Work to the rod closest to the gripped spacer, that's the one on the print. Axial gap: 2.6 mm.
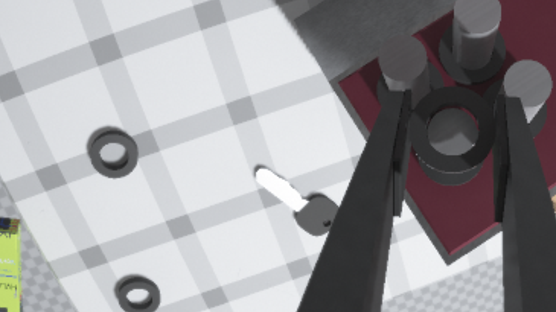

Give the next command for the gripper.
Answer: It's lined up and straight, so guide it straight on.
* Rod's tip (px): (452, 132)
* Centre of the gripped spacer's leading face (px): (452, 131)
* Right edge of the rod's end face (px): (477, 132)
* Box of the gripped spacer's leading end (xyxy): [410, 89, 494, 173]
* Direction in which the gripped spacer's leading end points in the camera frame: [0.01, 0.15, 0.99]
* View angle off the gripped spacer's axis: 8°
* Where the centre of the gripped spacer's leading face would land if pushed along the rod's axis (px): (452, 132)
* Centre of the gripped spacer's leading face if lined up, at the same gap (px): (452, 131)
